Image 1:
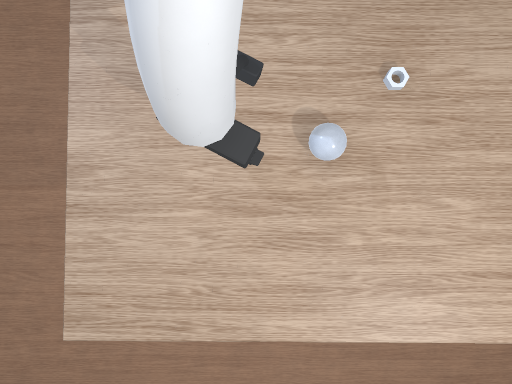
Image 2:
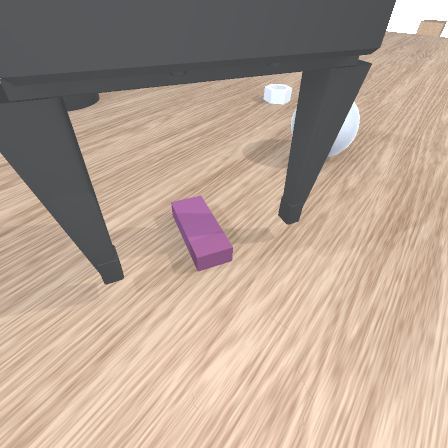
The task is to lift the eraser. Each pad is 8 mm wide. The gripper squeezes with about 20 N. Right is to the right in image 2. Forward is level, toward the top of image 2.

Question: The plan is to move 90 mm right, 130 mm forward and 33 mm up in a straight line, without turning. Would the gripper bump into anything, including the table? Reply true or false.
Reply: true
